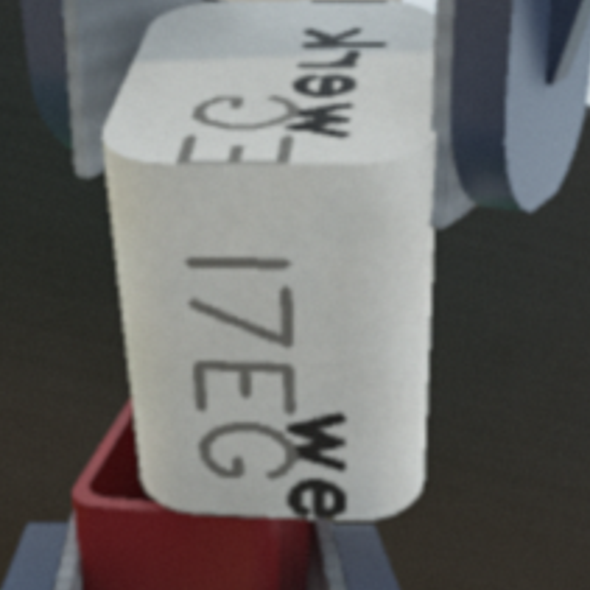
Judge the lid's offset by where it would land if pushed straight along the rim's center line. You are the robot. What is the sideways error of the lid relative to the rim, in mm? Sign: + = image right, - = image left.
+7.3 mm
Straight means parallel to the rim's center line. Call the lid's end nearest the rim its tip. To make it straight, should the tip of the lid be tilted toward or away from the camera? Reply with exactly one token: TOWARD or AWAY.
TOWARD
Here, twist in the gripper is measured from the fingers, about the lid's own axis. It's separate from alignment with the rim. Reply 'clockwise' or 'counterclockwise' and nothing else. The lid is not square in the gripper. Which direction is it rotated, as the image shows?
counterclockwise
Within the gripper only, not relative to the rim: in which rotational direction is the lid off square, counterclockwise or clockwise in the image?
Counterclockwise
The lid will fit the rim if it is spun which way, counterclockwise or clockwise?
clockwise
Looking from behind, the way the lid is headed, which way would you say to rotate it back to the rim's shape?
Clockwise.
